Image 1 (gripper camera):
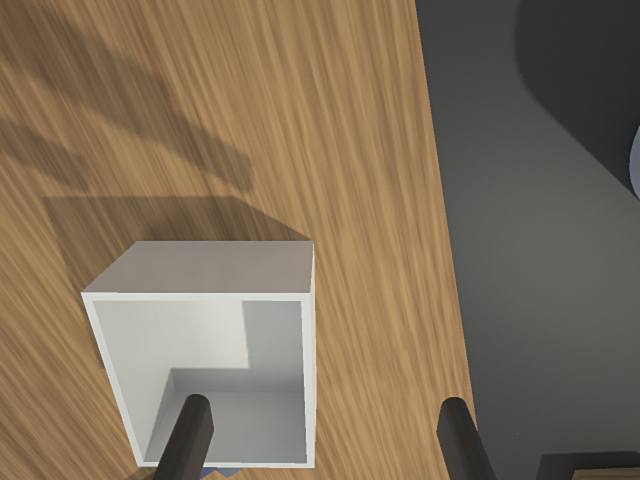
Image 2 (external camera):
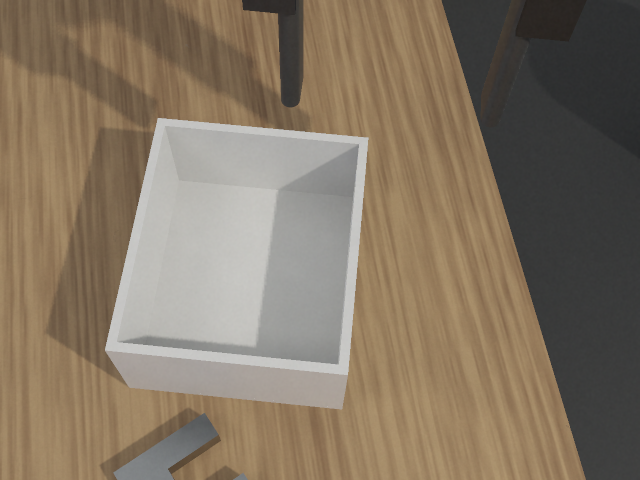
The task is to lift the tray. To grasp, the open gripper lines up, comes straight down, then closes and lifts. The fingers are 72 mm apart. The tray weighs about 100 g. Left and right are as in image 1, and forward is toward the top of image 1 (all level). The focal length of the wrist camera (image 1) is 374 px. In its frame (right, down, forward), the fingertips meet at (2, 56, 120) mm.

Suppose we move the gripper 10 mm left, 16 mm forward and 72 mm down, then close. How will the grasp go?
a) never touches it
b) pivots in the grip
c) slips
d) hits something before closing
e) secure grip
d

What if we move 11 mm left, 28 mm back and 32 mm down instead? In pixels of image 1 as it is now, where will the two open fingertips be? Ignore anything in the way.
(215, 398) and (383, 400)
